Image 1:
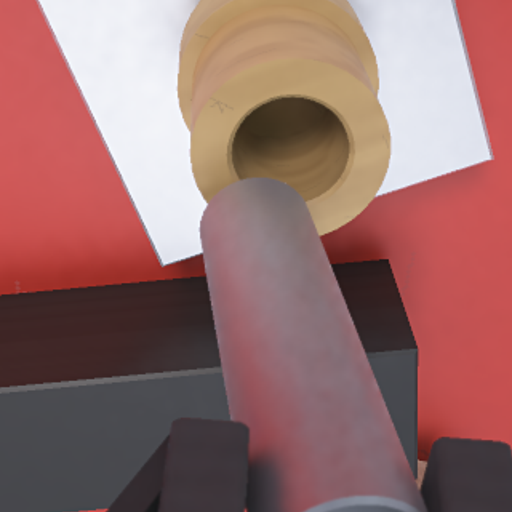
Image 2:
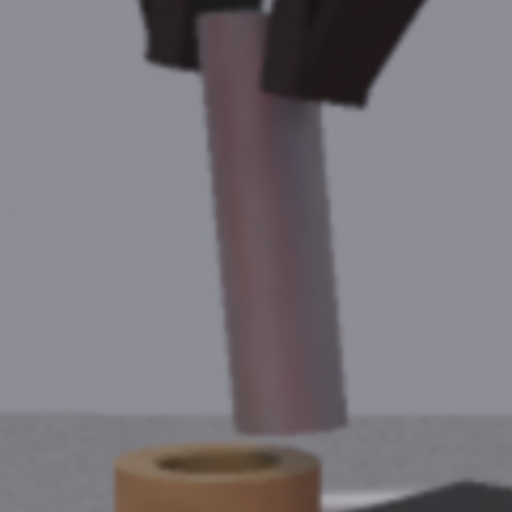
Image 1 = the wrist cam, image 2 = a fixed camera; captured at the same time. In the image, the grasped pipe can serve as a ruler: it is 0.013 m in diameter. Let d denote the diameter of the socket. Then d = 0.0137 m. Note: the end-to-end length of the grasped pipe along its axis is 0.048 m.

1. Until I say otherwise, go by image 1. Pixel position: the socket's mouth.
[291, 154]
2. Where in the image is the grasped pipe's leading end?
[255, 227]
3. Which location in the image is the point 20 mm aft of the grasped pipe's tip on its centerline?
[284, 330]
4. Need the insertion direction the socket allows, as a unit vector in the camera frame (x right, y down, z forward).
[-0.05, -0.47, 0.88]
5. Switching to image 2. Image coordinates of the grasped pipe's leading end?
[291, 427]
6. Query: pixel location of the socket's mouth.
[217, 461]
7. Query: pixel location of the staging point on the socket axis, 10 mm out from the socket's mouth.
[215, 376]
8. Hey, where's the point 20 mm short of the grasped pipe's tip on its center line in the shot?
[276, 257]
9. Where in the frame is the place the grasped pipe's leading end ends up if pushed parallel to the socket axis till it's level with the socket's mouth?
[292, 457]
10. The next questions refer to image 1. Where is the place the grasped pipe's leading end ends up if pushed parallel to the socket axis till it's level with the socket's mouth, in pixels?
[254, 212]
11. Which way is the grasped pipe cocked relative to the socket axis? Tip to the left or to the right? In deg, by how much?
5° left
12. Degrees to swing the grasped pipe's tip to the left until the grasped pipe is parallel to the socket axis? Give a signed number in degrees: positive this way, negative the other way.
-5
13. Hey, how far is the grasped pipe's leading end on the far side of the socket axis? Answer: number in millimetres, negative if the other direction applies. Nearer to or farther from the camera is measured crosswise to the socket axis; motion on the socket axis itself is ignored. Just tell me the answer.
7
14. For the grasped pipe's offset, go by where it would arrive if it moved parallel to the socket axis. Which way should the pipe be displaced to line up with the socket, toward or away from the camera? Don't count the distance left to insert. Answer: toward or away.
toward
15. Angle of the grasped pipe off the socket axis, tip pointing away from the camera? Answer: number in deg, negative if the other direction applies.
-1
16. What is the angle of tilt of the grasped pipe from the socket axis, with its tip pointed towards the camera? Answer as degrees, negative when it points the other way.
1
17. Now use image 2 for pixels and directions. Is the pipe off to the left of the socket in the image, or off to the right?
It's off to the right.
